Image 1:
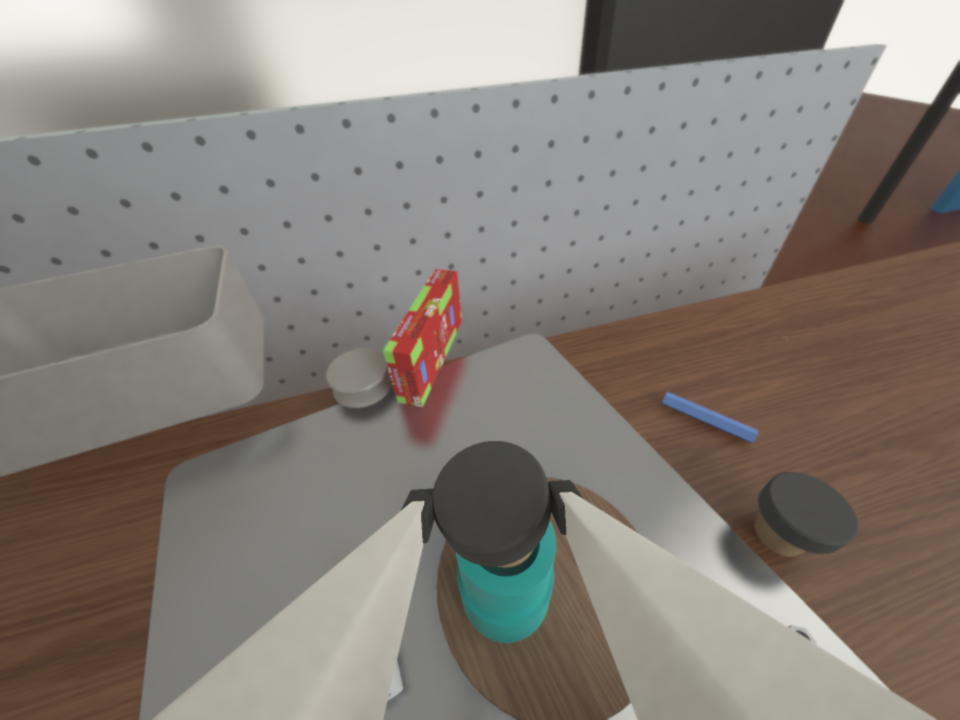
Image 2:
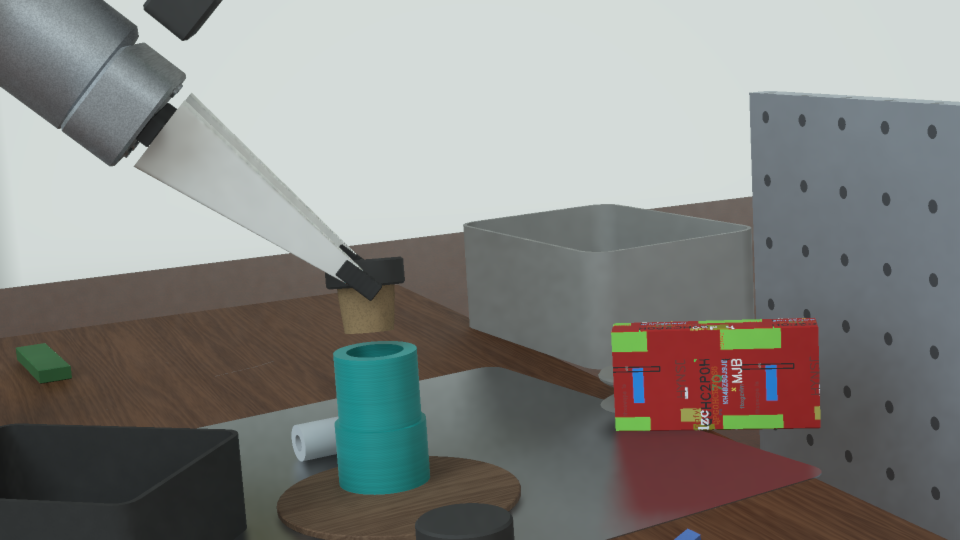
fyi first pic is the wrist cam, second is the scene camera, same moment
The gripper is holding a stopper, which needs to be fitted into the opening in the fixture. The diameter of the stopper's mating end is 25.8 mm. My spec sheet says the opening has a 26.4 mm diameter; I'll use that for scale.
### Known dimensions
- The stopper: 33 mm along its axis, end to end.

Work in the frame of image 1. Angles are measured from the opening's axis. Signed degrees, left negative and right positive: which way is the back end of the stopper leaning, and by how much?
-9°

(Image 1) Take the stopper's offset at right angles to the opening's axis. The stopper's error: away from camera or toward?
Toward the camera.
